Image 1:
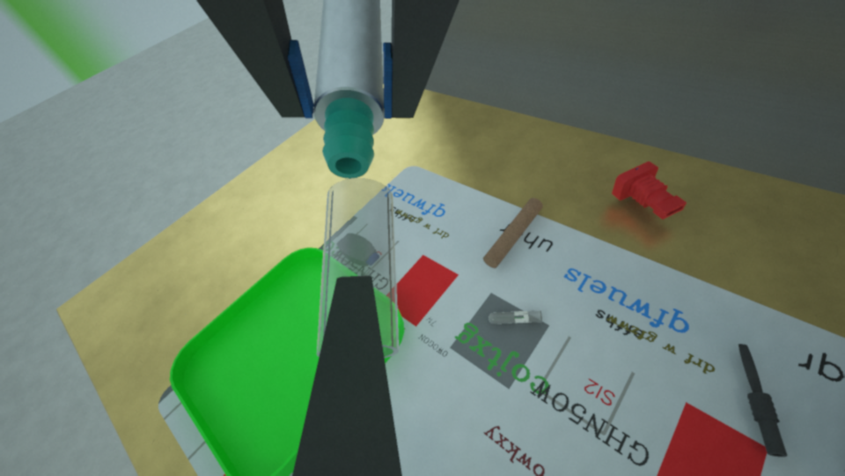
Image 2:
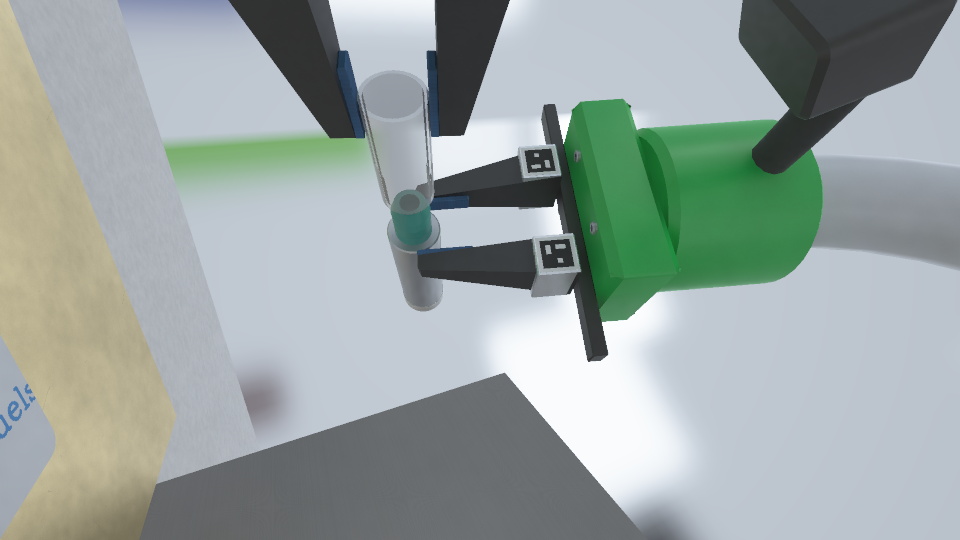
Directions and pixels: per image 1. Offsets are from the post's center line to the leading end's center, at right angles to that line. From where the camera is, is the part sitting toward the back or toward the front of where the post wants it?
front
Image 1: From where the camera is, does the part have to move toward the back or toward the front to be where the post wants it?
back
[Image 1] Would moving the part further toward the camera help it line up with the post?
No
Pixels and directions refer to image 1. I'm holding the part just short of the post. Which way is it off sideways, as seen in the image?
Right.
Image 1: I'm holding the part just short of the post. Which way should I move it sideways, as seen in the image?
Left.
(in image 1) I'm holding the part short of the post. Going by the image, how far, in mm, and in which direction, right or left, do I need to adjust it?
4 mm, left
